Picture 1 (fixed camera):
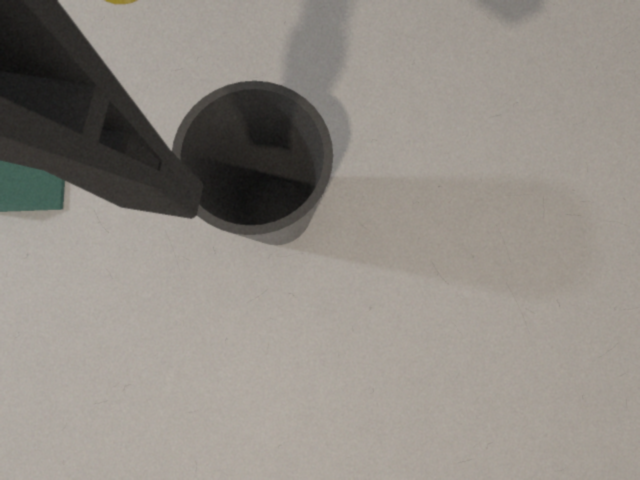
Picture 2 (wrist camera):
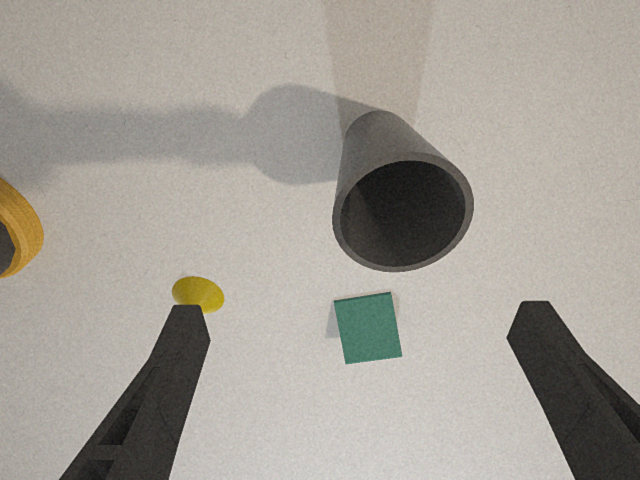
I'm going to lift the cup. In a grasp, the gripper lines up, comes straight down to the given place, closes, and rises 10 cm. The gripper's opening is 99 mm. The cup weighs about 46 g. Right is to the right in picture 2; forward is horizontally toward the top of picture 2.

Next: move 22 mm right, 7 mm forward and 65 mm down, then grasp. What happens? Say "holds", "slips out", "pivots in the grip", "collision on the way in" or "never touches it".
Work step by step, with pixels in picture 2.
Open fingertips: (287, 205) and (504, 202)
Their height above the table: 76 mm
Way in: clear.
The fingers overlap it by 12 mm from their tips.
Width at the pads: 59 mm
Once gripped, the pads press on it head-on.
Weight: about 46 g
Center of mass: (386, 173), 2 mm horizontally from the middle of where it's gripped
The pads can hold that.
Answer: holds

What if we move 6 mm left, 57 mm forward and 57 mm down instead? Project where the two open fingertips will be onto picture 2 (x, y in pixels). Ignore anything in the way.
(202, 95) and (477, 90)

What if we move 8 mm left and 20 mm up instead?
(159, 378) and (514, 375)

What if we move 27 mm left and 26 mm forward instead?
(96, 259) and (445, 254)

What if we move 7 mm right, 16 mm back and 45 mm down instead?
(253, 271) and (474, 268)
